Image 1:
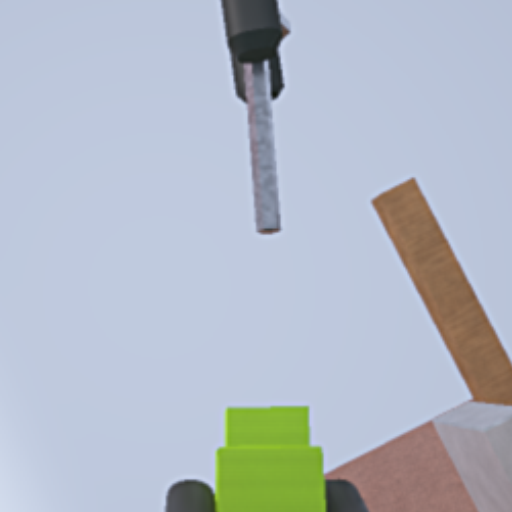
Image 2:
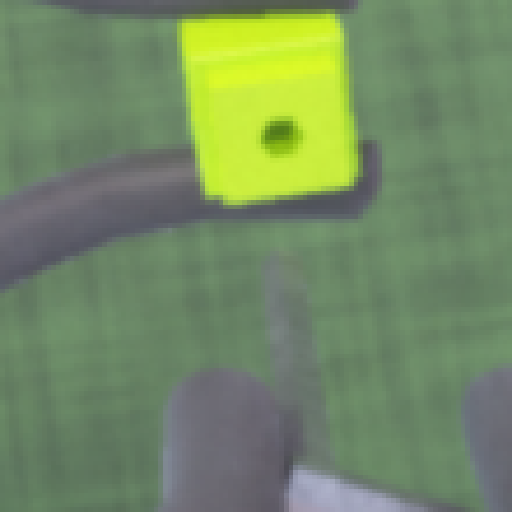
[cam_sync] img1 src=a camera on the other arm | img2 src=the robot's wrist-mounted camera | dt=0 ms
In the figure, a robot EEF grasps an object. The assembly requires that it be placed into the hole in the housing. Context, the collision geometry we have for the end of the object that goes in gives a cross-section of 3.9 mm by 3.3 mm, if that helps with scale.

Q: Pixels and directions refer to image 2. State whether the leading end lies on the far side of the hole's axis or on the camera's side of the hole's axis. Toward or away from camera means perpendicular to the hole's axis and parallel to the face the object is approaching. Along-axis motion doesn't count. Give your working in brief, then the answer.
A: Image 2: leading end at [282, 269], hole at [281, 137]
Image 1: leading end at [268, 232], hole at [264, 409]
Let g be the gap along the axis, d the offset away from image 2's camera, and s the offset to the right in image 2
s ≈ -3.3 mm
In image 2 it looks 10.3 mm out along the axis: 0.36 g + 0.93 d + 0.02 s = 10.3
In image 1 it looks 27.0 mm out along the axis: 1.0 g - 0.02 d - 0.07 s = 27.0
Solving: g = 26.8 mm, d = 0.8 mm
So: Far side
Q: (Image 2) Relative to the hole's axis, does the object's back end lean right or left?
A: Left
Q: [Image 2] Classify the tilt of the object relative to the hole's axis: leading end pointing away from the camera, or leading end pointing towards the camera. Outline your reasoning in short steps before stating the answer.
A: If it were straight, the object would be seen about 25° from end-on
It's seen about 22° from end-on
Its back end leans 25 - 22 = 3° towards the camera, so its leading end points away from the camera
So: Away
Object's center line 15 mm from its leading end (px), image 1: [261, 138]
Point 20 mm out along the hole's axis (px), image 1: [260, 280]
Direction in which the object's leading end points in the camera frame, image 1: [0.05, 0.99, -0.16]
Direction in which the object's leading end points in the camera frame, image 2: [0.02, -0.22, 0.98]
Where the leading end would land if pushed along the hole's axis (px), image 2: [250, 154]
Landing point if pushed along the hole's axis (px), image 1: [274, 408]
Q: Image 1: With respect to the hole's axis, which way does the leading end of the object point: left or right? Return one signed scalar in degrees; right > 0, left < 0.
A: 2
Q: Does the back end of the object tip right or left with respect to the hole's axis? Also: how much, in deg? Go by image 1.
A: 2 degrees left
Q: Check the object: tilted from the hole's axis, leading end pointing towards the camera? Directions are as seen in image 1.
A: No
